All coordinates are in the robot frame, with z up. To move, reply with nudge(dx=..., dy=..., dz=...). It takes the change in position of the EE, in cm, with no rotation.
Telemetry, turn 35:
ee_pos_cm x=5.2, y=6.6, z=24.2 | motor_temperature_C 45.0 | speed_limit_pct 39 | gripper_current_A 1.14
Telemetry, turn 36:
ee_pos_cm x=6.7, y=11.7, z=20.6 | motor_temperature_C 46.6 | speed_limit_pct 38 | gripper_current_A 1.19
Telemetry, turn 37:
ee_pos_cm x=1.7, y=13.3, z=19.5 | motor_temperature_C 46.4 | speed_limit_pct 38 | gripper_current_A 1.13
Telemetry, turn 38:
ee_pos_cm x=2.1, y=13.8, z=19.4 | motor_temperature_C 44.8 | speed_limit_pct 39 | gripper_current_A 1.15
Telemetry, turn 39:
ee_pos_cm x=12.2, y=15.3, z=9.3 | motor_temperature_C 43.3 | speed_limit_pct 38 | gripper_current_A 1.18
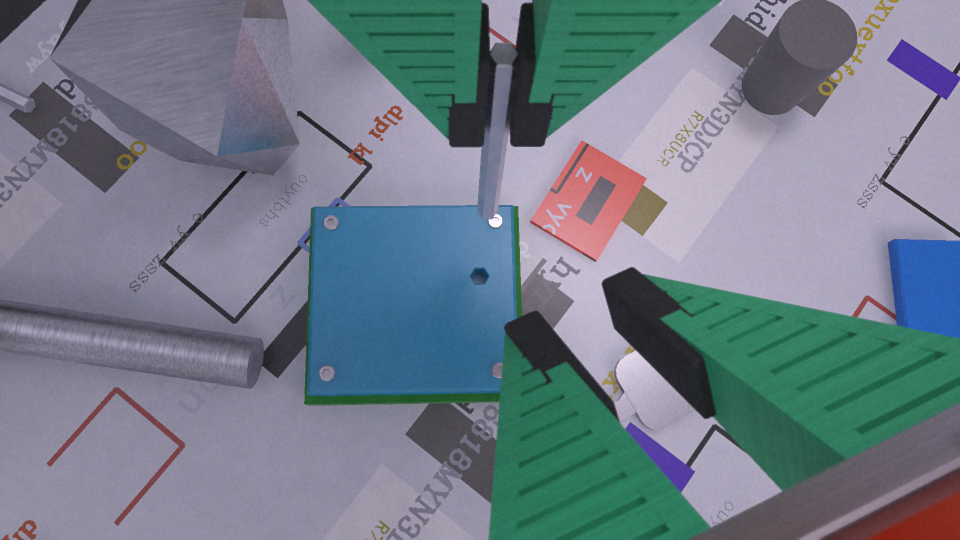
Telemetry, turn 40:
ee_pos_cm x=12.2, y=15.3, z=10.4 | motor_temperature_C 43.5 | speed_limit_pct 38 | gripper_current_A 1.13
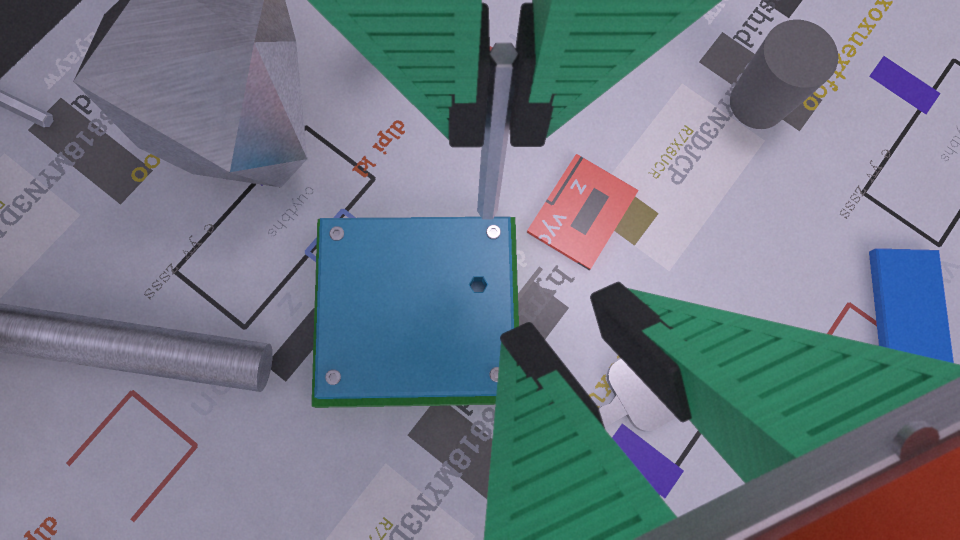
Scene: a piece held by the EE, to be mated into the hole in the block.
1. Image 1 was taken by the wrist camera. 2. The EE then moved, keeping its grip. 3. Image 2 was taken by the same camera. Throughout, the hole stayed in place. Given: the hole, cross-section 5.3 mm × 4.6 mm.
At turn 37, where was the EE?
x=1.7, y=13.3, z=19.5
